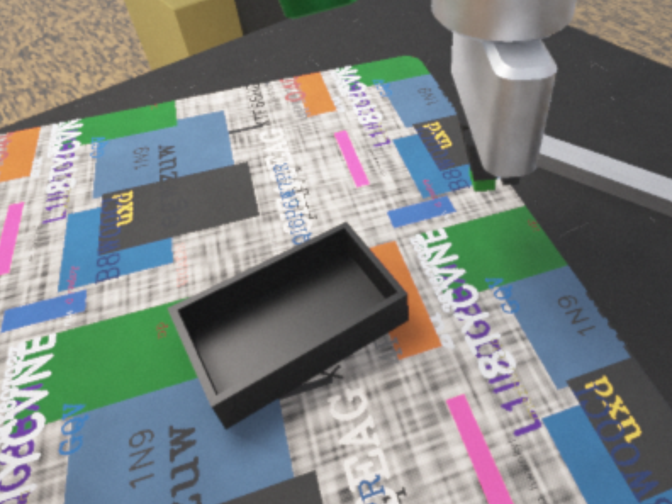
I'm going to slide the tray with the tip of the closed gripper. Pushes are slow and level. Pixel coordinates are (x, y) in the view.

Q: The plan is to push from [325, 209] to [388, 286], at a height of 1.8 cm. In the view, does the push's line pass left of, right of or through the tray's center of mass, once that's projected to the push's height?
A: Right of it

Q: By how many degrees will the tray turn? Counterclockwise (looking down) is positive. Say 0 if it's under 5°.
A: -41
